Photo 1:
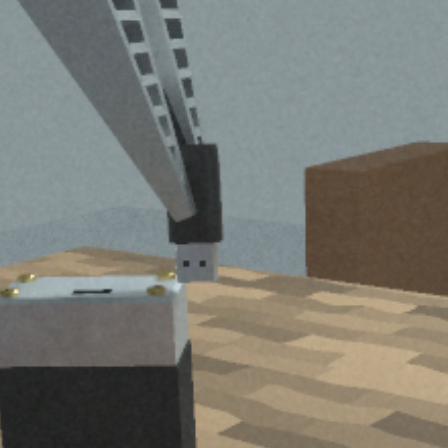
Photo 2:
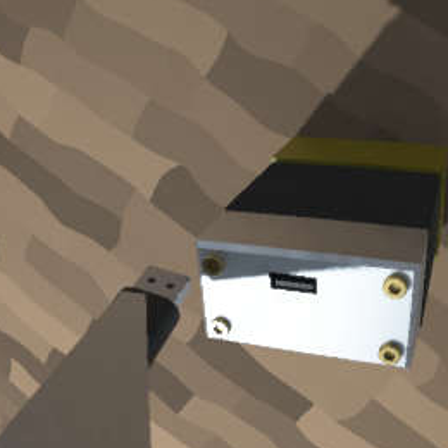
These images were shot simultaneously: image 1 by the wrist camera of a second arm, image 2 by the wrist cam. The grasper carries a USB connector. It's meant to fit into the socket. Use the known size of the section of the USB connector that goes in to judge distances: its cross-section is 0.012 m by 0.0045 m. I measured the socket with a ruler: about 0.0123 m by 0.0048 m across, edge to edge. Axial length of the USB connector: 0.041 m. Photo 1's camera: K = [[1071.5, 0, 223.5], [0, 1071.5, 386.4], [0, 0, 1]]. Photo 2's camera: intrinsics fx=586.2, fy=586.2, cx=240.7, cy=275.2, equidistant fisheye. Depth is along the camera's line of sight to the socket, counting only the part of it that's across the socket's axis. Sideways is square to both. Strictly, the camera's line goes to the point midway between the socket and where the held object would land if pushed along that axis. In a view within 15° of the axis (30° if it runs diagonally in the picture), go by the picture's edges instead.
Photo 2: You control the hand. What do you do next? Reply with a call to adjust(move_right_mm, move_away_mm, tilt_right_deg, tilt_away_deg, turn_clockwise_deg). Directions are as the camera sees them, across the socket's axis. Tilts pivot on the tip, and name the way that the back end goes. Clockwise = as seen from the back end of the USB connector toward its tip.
adjust(25.3, -21.2, -6, -6, -13)
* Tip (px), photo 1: (198, 281)
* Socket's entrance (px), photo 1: (91, 291)
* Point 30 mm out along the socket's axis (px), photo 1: (83, 194)
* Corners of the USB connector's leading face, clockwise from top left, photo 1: (177, 282), (182, 281), (218, 280), (214, 282)
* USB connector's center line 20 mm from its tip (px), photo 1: (194, 215)
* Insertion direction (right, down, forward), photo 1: [0.04, 0.94, 0.33]
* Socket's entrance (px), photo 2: (293, 283)
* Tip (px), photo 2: (170, 276)
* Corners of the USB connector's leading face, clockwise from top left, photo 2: (149, 264), (191, 276), (190, 289), (149, 277)
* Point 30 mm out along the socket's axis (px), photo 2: (250, 352)
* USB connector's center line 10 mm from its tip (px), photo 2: (153, 300)
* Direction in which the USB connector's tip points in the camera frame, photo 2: [0.33, -0.58, 0.74]
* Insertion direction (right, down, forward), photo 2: [0.36, -0.46, 0.81]
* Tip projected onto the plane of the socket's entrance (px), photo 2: (173, 272)
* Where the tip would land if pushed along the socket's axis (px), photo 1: (198, 288)
